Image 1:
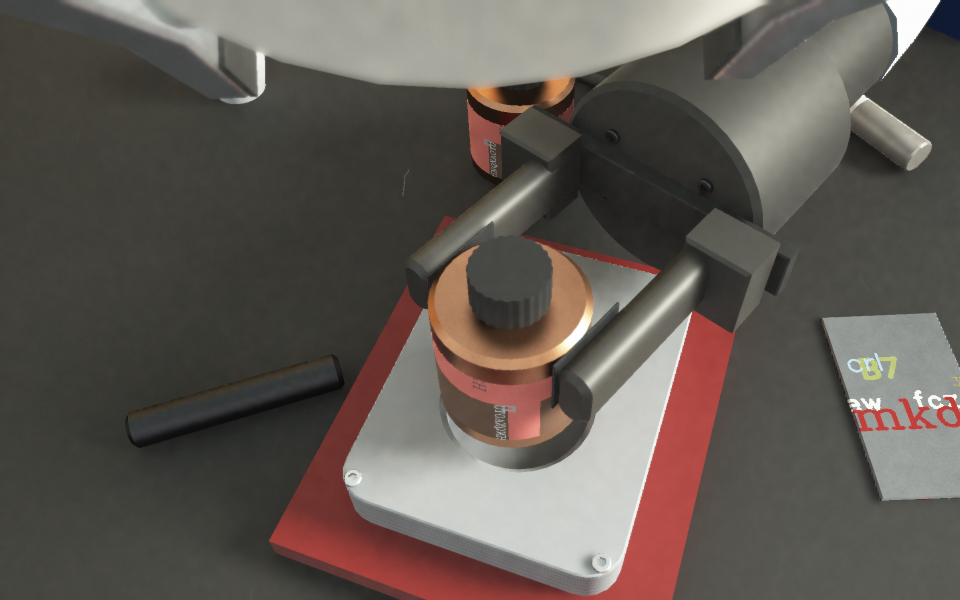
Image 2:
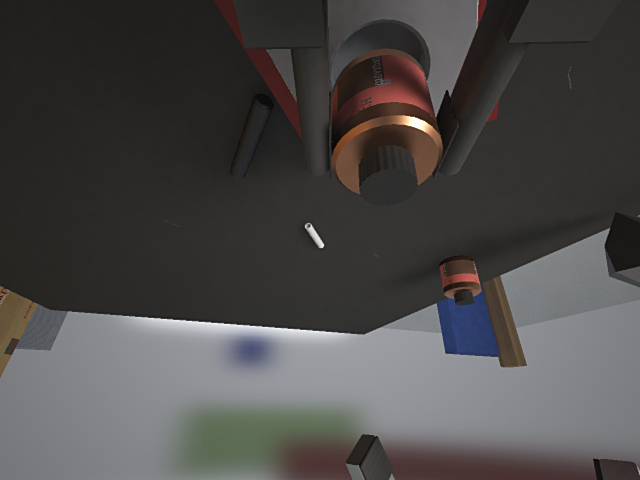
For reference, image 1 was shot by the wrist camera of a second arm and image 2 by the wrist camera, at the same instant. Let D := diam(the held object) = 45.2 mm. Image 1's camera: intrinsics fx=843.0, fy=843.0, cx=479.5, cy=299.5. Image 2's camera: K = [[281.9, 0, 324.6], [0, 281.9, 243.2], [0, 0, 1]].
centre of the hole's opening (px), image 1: (517, 400)
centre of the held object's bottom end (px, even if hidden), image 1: (512, 386)
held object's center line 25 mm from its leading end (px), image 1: (511, 340)
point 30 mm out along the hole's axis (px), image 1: (516, 348)
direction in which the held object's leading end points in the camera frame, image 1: [0.04, 0.61, 0.79]
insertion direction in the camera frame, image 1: [0.04, 0.61, 0.79]
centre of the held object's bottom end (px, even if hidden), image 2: (377, 95)
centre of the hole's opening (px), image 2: (377, 78)
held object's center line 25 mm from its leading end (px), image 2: (381, 131)
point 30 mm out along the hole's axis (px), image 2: (381, 118)
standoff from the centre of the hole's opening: 11 mm
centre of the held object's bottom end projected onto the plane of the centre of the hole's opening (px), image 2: (376, 82)
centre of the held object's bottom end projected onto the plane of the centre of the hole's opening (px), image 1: (512, 404)

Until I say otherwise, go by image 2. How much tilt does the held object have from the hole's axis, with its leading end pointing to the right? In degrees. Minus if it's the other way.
0

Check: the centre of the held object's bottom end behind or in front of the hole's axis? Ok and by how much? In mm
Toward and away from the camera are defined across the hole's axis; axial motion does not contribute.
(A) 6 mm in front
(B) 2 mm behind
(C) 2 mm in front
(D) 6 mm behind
B

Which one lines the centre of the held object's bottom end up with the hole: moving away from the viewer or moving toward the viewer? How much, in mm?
toward, 2 mm
